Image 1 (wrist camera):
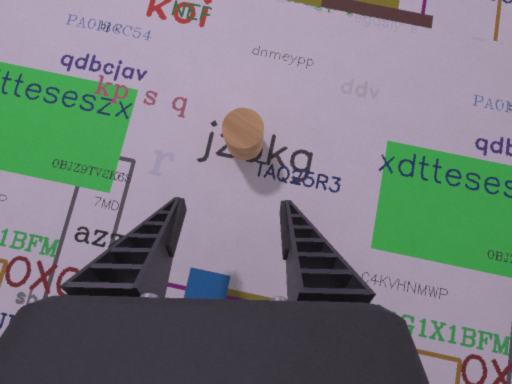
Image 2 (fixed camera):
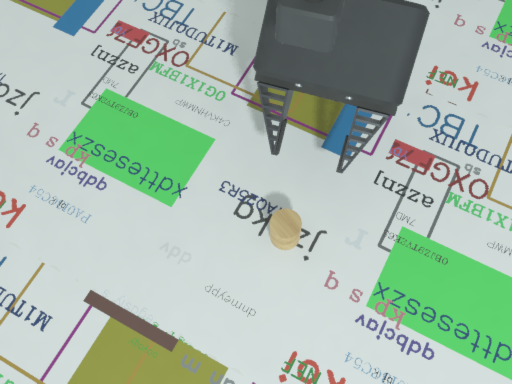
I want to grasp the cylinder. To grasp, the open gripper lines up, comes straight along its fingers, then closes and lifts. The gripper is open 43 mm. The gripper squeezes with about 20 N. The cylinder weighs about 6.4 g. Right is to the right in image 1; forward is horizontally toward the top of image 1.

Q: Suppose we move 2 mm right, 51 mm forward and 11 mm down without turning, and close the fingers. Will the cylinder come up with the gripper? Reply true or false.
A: false

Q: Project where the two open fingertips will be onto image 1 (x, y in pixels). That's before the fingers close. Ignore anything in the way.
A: (197, 107) and (280, 110)
